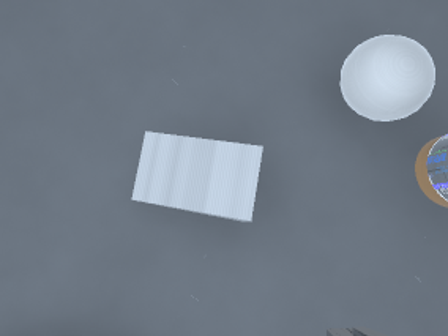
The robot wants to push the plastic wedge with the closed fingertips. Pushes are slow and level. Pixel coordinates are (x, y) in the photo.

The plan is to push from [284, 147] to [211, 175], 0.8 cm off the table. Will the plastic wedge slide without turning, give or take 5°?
No
